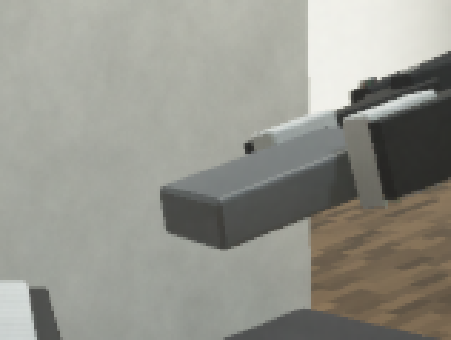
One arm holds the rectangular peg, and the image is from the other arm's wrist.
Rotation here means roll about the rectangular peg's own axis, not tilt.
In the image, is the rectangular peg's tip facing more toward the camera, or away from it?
toward
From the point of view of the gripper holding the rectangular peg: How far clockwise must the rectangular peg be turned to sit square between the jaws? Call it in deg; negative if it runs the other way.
11
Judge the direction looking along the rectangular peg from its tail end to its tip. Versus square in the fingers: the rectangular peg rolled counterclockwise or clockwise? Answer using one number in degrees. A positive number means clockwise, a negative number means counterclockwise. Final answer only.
-11
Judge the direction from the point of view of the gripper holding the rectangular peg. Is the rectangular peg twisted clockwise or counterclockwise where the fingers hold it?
counterclockwise
